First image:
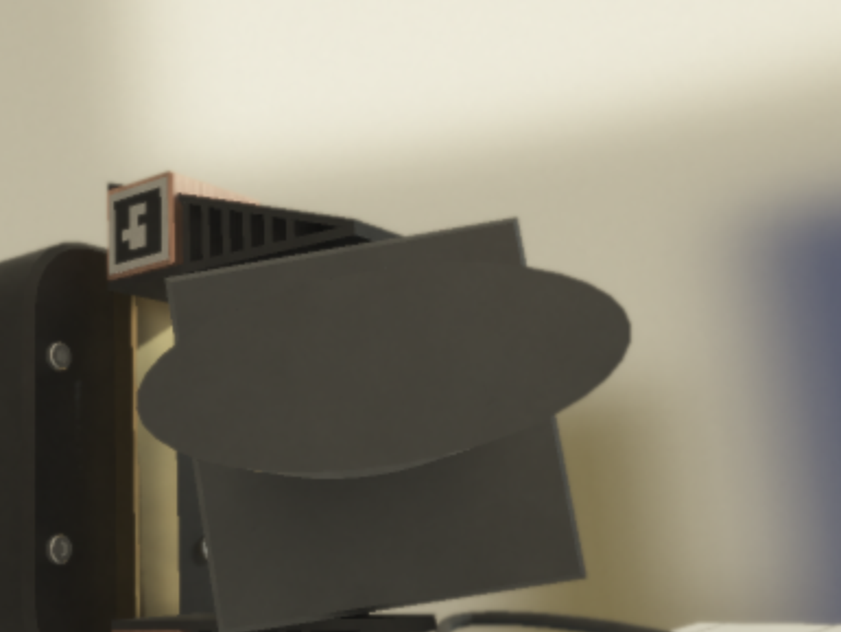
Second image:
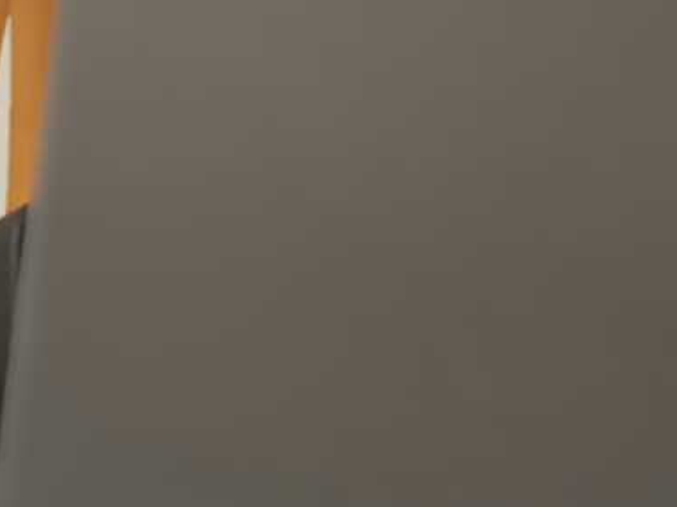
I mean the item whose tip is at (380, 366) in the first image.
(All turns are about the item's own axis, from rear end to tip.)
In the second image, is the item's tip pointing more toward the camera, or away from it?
Away
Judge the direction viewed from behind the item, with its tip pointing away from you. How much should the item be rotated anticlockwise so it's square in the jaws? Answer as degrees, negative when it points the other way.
+7
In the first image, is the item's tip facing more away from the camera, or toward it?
Toward
